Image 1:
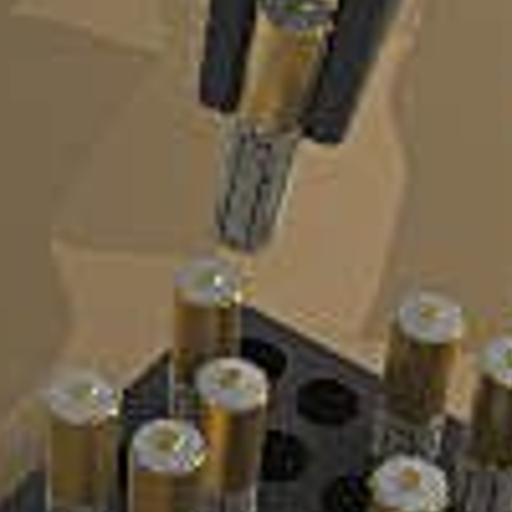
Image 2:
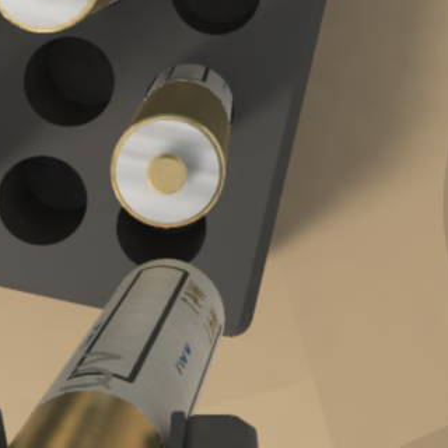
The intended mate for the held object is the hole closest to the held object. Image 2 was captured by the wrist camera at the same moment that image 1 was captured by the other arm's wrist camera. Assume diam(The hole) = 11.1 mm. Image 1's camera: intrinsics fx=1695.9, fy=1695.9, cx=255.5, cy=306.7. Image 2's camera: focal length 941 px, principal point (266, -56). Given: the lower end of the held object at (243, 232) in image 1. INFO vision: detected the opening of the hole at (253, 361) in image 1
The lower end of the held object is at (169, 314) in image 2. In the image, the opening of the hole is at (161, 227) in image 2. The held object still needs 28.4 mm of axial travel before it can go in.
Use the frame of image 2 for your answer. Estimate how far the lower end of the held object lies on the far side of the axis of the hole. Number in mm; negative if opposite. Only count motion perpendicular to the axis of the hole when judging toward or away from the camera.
-1.9
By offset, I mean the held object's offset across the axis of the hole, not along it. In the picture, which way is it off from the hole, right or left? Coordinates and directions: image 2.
right
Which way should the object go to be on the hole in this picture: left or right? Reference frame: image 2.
left
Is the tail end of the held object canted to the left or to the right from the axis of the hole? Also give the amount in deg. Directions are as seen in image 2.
left, 7°
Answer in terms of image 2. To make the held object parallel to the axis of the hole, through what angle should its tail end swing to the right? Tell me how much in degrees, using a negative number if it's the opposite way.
+7
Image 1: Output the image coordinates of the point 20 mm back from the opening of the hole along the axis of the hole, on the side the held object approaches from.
(261, 274)
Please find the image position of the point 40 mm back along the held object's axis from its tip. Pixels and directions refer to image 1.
(291, 31)
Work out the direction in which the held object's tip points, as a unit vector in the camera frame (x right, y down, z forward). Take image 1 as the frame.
[-0.17, 0.67, 0.72]
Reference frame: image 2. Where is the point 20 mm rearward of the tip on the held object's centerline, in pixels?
(111, 426)
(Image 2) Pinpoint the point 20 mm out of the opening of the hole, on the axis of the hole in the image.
(142, 290)
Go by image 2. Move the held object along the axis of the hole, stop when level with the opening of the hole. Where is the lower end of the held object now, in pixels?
(189, 218)
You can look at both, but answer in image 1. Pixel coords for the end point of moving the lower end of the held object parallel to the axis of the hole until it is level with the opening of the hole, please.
(232, 359)
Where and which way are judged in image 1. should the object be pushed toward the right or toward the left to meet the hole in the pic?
toward the right
